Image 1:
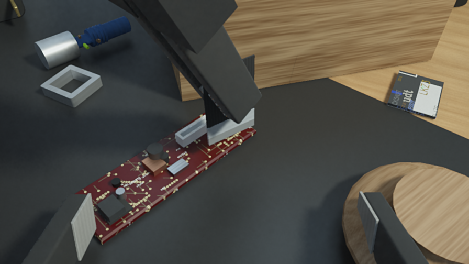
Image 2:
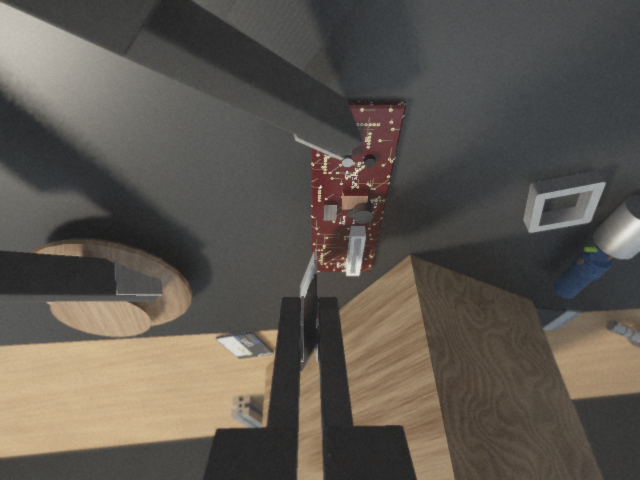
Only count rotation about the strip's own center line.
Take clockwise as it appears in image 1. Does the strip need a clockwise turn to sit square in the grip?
no
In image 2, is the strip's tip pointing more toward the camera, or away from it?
away
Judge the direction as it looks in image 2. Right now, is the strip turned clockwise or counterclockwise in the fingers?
clockwise
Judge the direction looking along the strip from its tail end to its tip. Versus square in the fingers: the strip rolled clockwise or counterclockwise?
clockwise
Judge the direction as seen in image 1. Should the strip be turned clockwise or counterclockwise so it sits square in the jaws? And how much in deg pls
14 deg counterclockwise
